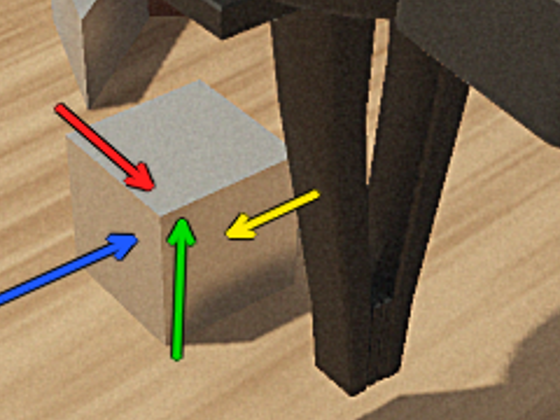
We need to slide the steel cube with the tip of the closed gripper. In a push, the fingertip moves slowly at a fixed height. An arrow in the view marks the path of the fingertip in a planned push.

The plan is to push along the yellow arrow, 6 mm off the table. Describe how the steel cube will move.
It slides along with almost no turn.
